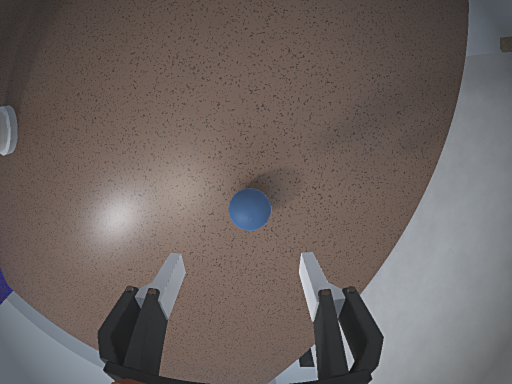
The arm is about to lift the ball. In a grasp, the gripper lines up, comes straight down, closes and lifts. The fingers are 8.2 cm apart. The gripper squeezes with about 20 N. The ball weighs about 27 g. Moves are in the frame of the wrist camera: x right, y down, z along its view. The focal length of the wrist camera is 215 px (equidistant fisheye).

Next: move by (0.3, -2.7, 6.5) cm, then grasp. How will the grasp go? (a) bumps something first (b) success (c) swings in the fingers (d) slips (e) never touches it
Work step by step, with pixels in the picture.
Open fingertips: (206, 216) and (290, 214)
Their height above the table: 3.7 cm
Way in: clear.
The fingers overlap it by 0.7 cm from their tips.
They meet a corner or a slope.
That's too steep for friction to hold.
Answer: d
